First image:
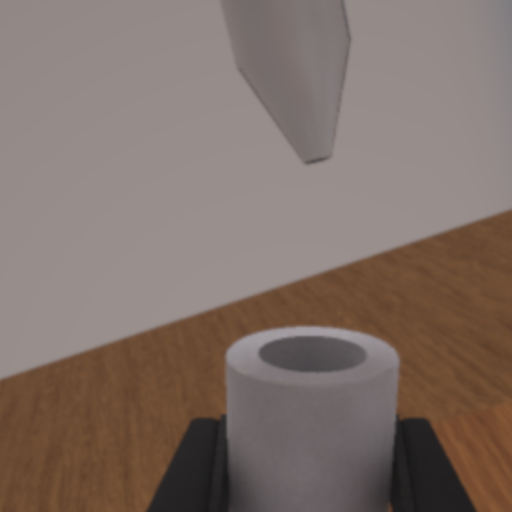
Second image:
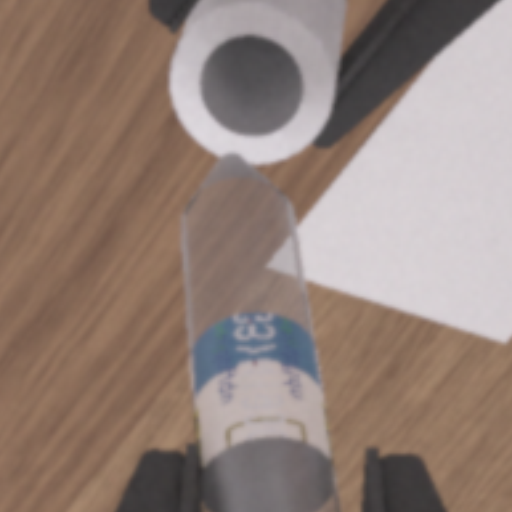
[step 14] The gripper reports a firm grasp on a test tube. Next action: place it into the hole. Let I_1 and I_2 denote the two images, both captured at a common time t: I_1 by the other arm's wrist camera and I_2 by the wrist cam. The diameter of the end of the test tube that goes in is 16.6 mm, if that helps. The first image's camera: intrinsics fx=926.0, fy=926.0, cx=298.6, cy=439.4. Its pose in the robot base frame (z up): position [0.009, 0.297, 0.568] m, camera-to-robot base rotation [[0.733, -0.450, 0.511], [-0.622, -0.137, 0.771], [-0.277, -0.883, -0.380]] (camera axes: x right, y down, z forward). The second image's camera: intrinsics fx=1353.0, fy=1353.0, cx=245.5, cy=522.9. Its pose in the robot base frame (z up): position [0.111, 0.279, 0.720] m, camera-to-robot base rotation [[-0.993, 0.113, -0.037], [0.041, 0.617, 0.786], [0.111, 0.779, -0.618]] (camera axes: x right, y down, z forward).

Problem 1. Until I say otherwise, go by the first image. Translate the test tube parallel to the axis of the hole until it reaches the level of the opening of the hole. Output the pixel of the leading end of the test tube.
(312, 353)
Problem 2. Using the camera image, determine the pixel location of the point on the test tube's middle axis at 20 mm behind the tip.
(285, 15)
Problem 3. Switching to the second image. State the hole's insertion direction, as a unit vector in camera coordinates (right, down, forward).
[0.10, -0.64, 0.76]
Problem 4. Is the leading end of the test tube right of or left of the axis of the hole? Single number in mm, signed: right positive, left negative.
0
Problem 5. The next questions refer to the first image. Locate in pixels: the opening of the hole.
(312, 353)
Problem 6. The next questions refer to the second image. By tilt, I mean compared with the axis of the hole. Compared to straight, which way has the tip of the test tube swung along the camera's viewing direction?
Toward the camera
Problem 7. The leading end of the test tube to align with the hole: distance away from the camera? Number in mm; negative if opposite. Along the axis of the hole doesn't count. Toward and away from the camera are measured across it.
0
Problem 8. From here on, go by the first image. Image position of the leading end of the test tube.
(317, 160)
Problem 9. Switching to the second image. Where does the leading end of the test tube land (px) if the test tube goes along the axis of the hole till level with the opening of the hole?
(251, 86)
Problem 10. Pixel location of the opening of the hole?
(251, 87)
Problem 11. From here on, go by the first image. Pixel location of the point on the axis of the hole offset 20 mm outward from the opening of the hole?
(315, 228)
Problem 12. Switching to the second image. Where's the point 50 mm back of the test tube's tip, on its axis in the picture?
(257, 397)
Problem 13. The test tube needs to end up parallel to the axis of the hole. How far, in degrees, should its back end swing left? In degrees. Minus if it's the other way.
+12
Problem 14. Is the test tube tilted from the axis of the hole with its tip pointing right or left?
Left
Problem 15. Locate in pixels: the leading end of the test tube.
(231, 164)
